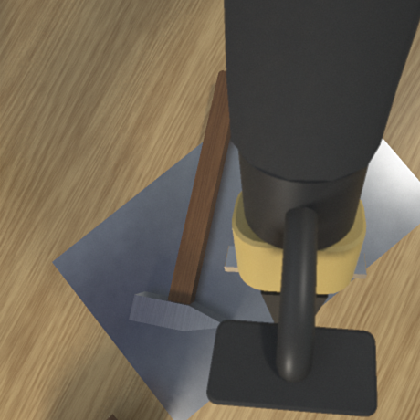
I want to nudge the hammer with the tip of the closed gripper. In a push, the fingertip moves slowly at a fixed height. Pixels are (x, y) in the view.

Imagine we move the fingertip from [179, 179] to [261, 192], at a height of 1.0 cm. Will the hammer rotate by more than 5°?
Yes.
